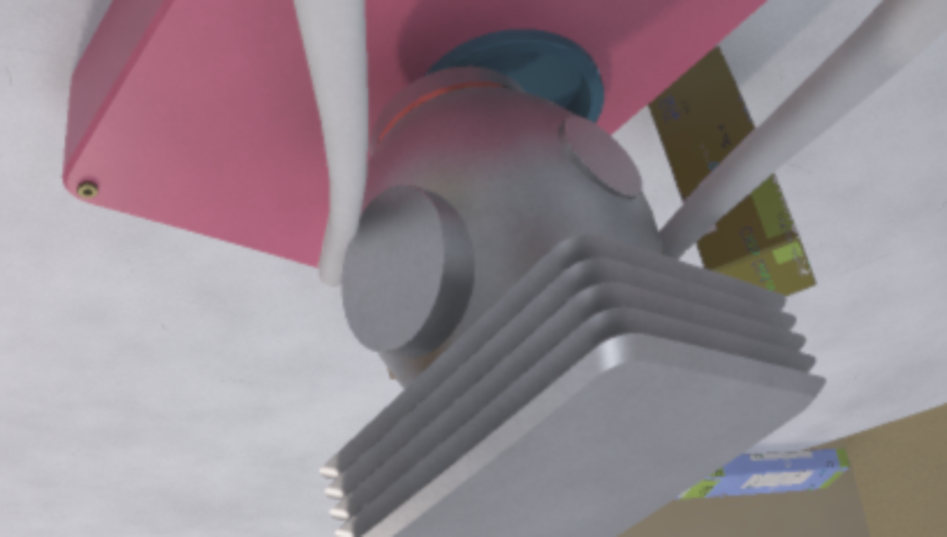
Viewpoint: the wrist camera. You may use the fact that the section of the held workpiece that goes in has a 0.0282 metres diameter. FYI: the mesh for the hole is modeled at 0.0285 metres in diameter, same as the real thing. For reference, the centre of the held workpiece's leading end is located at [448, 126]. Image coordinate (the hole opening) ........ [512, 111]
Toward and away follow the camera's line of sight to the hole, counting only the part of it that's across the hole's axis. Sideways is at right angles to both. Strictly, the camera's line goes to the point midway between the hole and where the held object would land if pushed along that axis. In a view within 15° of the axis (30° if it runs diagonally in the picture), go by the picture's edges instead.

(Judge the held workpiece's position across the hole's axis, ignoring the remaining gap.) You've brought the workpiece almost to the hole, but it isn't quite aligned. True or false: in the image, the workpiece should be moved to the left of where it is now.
False
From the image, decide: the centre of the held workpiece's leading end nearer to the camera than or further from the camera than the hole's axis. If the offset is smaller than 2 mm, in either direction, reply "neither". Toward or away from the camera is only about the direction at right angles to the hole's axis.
Nearer
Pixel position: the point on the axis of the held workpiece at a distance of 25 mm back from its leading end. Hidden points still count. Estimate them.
[497, 240]
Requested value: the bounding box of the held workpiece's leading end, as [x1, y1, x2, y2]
[371, 66, 523, 180]
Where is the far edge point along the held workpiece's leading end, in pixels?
[462, 174]
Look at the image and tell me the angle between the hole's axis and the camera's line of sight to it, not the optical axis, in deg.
48
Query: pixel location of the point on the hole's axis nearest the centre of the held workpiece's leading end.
[516, 129]
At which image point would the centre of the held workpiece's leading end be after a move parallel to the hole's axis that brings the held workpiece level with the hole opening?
[444, 108]
